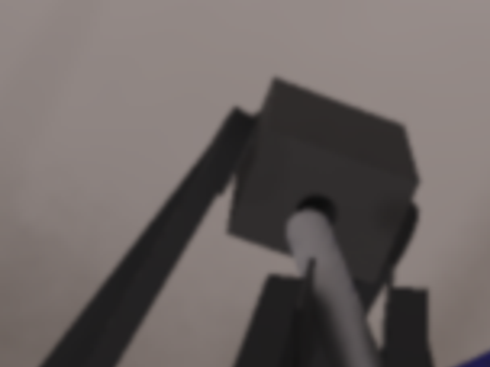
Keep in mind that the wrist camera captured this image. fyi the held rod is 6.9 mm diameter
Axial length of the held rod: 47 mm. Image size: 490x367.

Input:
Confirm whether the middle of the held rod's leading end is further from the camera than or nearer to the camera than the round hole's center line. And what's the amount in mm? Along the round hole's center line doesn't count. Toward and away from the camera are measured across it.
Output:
8 mm nearer

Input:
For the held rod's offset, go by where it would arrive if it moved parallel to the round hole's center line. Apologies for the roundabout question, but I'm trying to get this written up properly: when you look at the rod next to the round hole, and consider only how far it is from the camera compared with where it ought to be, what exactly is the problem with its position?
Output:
It's too close to the camera

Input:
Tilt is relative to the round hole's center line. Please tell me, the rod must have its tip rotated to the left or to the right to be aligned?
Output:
To the right.

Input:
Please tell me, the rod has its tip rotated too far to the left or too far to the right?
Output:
Too far to the left.

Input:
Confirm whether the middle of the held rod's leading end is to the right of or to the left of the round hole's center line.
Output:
left

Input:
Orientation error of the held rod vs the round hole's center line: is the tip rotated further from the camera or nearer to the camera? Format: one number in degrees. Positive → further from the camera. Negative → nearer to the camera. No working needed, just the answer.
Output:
-4.3
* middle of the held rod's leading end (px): [307, 229]
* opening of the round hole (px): [316, 213]
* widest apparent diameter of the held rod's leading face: 43 px
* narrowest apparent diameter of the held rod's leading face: 37 px
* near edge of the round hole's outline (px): [316, 194]
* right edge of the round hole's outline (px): [337, 213]
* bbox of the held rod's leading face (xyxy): [286, 211, 329, 248]
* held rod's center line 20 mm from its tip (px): [330, 294]
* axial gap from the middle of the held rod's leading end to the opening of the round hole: 25 mm
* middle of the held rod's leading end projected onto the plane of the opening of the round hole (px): [307, 172]
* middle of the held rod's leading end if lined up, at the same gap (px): [319, 274]
